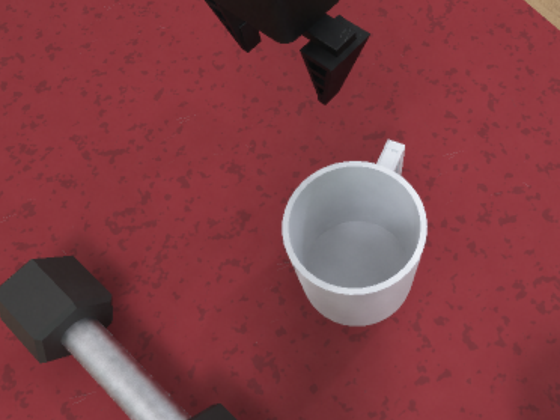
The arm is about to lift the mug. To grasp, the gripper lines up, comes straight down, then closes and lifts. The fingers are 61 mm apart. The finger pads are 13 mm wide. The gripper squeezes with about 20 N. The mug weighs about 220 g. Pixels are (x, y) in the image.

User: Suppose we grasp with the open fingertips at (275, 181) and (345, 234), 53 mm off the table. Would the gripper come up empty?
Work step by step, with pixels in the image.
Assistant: Way in: clear.
The fingers overlap it by 33 mm from their tips.
Width at the pads: 3 mm
Once gripped, the pads press on it head-on.
Weight: about 220 g
Center of mass: (359, 245), 37 mm horizontally from the middle of where it's gripped
The pads can hold that.
Answer: No.
